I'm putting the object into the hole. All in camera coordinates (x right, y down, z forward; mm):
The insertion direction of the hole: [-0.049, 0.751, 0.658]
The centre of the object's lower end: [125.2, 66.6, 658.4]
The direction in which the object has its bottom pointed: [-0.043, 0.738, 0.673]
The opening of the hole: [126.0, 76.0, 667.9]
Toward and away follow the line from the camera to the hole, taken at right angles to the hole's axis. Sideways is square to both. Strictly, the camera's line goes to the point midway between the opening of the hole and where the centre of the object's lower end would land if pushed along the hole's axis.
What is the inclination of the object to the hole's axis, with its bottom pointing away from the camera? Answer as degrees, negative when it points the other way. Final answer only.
1
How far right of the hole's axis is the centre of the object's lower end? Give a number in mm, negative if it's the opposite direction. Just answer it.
-1.1
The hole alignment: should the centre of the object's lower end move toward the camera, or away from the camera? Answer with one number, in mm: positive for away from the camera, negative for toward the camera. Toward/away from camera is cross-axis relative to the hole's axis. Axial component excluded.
1.3
